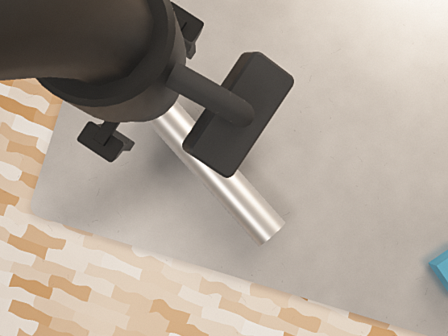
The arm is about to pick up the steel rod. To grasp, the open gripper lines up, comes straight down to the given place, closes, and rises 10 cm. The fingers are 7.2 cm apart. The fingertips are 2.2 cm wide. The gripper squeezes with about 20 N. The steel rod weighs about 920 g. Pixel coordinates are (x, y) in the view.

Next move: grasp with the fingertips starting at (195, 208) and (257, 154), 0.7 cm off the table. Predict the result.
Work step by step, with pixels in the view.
Way in: clear.
The fingers overlap it by 2.4 cm from their tips.
Width at the pads: 3.1 cm
Once gripped, the pads press on it head-on.
Weight: about 920 g
Center of mass: (212, 167), 1.7 cm horizontally from the middle of where it's gripped
The pads can hold that.
Answer: It's held firmly, and lifts cleanly.
